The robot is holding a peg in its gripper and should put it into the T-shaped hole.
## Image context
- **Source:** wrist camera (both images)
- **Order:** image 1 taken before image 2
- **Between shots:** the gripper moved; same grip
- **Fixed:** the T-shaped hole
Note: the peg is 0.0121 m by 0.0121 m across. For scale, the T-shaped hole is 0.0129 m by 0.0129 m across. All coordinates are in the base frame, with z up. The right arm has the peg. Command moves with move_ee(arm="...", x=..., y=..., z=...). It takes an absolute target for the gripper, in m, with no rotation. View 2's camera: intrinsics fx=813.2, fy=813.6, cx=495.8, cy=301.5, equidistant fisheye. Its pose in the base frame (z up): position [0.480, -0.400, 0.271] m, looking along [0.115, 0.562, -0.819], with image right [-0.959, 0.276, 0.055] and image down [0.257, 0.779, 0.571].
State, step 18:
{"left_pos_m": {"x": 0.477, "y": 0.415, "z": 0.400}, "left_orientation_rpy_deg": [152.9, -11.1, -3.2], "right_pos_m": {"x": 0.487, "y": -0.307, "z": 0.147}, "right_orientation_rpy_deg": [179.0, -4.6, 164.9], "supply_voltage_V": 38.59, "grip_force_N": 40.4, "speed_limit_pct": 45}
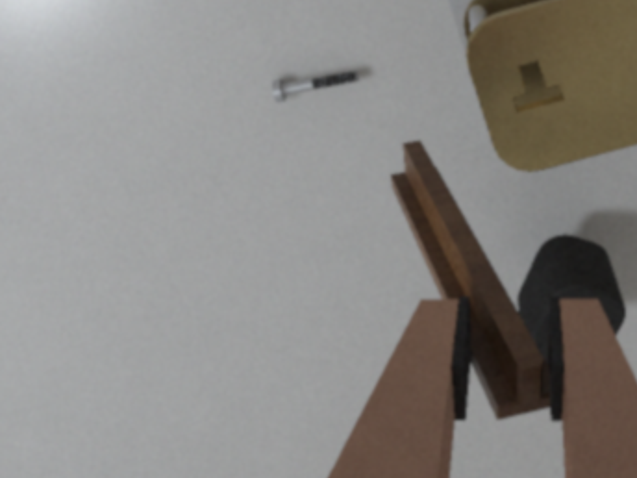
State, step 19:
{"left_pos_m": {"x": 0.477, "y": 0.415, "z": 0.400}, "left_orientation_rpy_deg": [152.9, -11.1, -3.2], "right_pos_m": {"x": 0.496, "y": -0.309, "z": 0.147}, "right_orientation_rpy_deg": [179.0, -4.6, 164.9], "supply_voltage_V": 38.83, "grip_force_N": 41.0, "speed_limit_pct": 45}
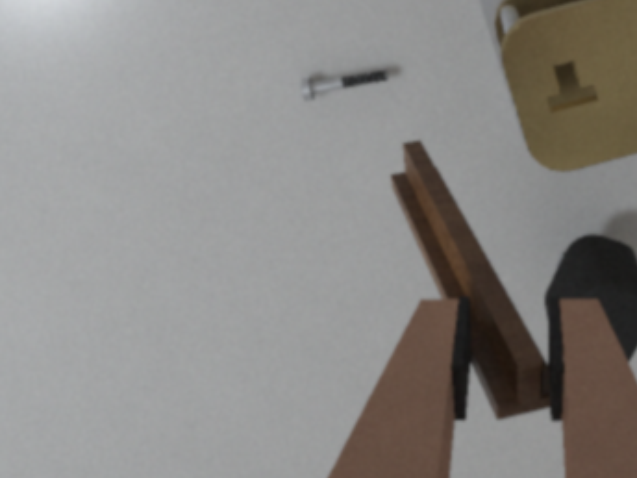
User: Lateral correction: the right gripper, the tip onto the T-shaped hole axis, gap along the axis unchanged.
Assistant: move_ee(arm="right", x=0.452, y=-0.310, z=0.147)
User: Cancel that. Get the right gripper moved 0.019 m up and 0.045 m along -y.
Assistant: move_ee(arm="right", x=0.496, y=-0.354, z=0.166)
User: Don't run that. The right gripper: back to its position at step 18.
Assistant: move_ee(arm="right", x=0.487, y=-0.307, z=0.147)
